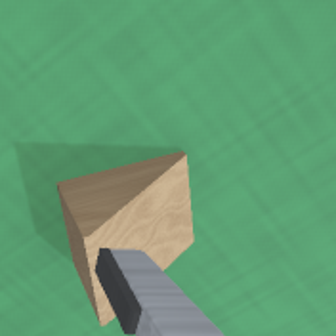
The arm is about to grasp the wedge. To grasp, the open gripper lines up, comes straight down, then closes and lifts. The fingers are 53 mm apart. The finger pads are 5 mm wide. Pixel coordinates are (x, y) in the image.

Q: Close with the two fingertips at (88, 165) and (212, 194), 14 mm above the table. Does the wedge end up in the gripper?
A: No.
